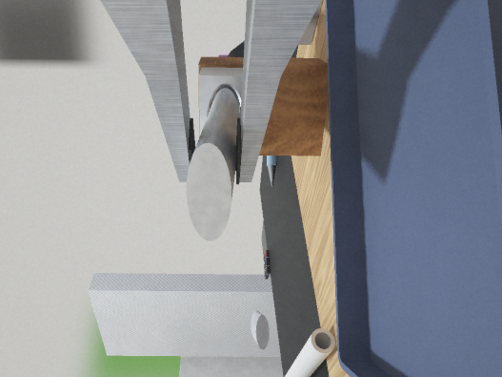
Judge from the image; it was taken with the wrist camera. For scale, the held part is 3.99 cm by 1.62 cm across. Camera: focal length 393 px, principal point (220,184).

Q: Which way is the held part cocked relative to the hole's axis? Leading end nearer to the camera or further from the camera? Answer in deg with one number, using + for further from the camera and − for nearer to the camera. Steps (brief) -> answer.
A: Leading end at (225,126)
50 mm back along its center line: (215,166)
If it were straight, that would be at (226,160)
The difference has a component of 5.8 px further from the camera
At about 2.29 px/mm, that's 5.8 / 2.29 = 2.5 mm
Its rear end leans asin(2.5 / 50) = 3° that way, so its leading end points nearer to the camera
Answer: -3

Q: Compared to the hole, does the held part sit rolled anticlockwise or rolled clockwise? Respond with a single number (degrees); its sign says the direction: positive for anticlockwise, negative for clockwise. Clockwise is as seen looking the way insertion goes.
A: +1

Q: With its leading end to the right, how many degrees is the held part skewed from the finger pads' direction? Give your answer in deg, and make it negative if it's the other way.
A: +5
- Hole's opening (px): (225,125)
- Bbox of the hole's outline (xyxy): [208, 86, 242, 161]
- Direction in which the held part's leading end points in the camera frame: [0.09, -0.46, 0.88]
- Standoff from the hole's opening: 2.6 mm
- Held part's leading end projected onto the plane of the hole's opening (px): (225,124)
